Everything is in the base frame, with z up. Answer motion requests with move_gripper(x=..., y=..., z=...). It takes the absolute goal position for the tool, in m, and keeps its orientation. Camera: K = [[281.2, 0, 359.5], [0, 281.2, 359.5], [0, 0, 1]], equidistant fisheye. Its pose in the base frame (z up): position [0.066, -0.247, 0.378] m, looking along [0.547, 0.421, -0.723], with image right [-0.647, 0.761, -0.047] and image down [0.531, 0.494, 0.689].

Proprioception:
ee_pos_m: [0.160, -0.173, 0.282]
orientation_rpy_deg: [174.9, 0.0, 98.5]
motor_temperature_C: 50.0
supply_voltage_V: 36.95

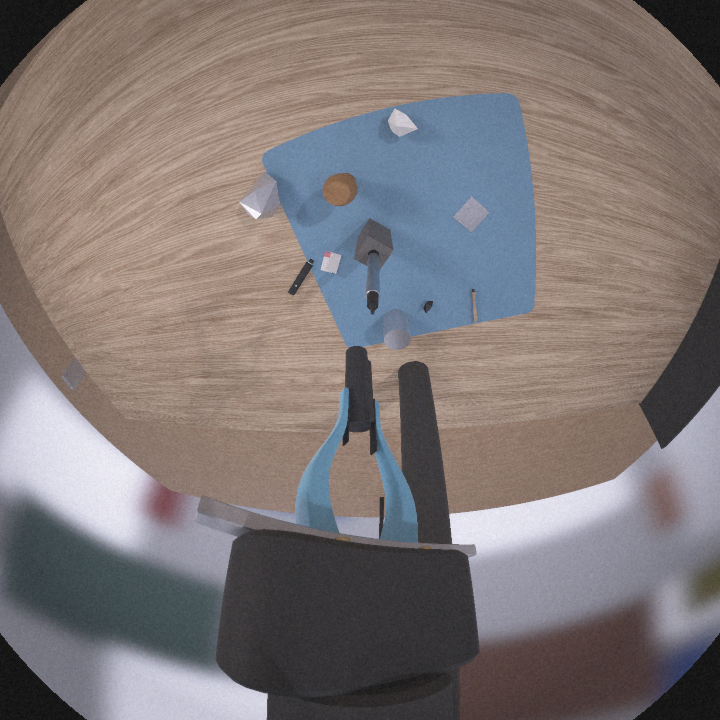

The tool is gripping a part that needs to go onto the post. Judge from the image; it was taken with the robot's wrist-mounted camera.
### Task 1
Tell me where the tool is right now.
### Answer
[0.160, -0.173, 0.282]
